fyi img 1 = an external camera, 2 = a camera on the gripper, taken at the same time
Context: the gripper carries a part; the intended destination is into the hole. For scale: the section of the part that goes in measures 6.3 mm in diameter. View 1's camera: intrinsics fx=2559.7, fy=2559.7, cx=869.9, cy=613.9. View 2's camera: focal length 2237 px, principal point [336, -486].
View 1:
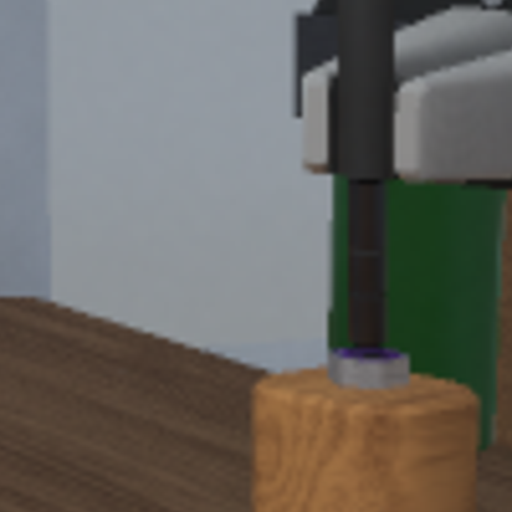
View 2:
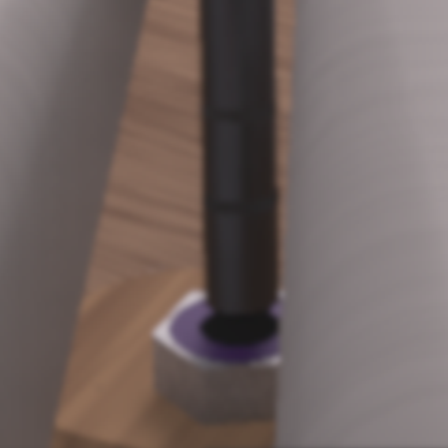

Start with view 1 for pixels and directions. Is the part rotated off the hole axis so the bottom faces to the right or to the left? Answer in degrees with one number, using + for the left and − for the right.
-1
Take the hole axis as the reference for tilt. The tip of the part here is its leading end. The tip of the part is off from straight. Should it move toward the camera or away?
toward
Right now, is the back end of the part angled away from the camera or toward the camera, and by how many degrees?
Toward the camera, 6 degrees
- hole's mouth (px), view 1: [368, 354]
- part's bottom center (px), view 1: [368, 345]
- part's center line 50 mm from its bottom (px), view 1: [366, 55]
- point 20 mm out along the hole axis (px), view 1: [370, 239]
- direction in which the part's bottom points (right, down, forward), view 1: [-0.07, 0.93, 0.36]
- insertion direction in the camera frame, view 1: [-0.07, 0.96, 0.26]
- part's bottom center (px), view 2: [242, 310]
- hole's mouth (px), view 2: [240, 326]
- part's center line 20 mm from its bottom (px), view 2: [238, 67]
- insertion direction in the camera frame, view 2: [0.01, 0.99, 0.14]
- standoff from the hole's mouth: 2 mm
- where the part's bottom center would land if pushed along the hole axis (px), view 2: [242, 327]
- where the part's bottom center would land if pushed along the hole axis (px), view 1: [367, 353]
